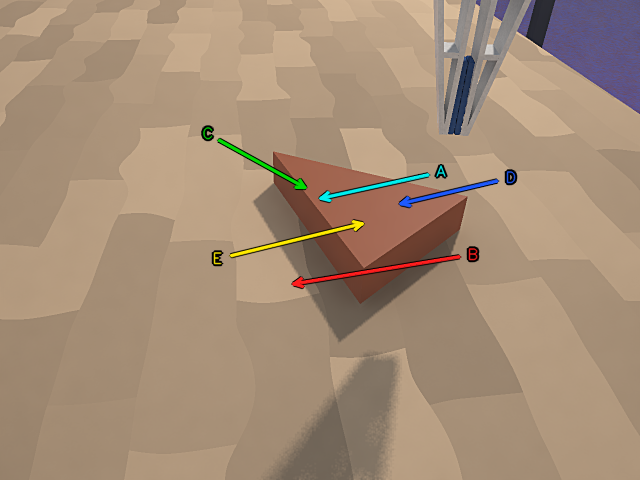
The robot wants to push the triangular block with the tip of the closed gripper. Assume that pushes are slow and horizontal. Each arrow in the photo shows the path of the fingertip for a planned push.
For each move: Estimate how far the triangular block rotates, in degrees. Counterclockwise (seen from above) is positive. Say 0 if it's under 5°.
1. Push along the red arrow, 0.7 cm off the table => -23
